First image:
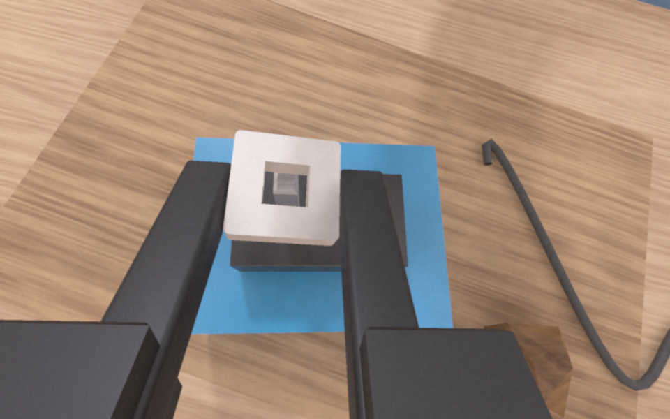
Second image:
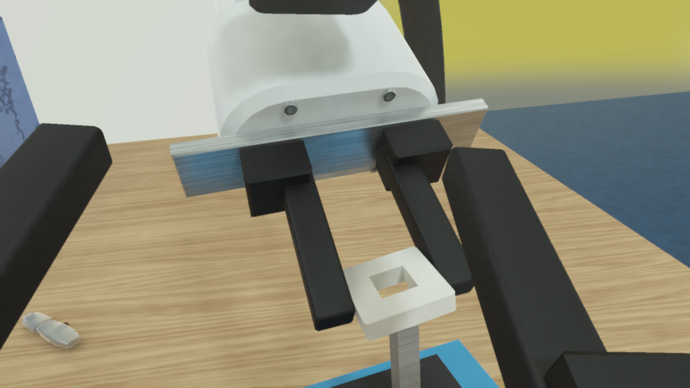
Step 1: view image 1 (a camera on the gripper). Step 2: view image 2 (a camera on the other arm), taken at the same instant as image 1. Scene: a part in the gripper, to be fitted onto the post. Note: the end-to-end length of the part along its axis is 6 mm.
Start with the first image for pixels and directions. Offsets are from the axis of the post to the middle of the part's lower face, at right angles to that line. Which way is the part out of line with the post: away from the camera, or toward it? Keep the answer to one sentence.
It is out of line toward the camera.

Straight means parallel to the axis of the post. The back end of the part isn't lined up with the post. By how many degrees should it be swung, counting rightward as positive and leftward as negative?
-6°

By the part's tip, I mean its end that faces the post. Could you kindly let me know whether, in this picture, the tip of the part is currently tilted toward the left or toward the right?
The tip is tilted toward the left.

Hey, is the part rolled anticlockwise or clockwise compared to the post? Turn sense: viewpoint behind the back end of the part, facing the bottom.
Clockwise

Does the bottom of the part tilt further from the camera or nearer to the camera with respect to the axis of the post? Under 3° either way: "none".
none
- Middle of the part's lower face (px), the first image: (285, 193)
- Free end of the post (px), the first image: (285, 181)
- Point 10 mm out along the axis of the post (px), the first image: (283, 166)
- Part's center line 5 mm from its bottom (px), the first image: (286, 185)
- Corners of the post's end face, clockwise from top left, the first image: (277, 173), (294, 173), (293, 189), (277, 188)
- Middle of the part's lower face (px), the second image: (395, 297)
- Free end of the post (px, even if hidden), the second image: (403, 317)
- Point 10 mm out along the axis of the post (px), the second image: (401, 288)
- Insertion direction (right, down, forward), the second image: [0.08, 0.92, 0.38]
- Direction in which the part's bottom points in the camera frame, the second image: [0.17, 0.88, 0.43]
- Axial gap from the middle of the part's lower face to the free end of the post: 3.9 mm
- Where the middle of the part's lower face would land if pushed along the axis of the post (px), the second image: (395, 308)
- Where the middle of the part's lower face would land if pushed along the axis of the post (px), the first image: (285, 197)

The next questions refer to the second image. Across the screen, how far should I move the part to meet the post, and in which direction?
2.0 mm to the right

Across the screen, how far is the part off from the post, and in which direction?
2.0 mm to the left

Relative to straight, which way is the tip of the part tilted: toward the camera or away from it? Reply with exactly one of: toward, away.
away

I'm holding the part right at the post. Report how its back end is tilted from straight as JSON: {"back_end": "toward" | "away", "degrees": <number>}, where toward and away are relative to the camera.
{"back_end": "toward", "degrees": 4}
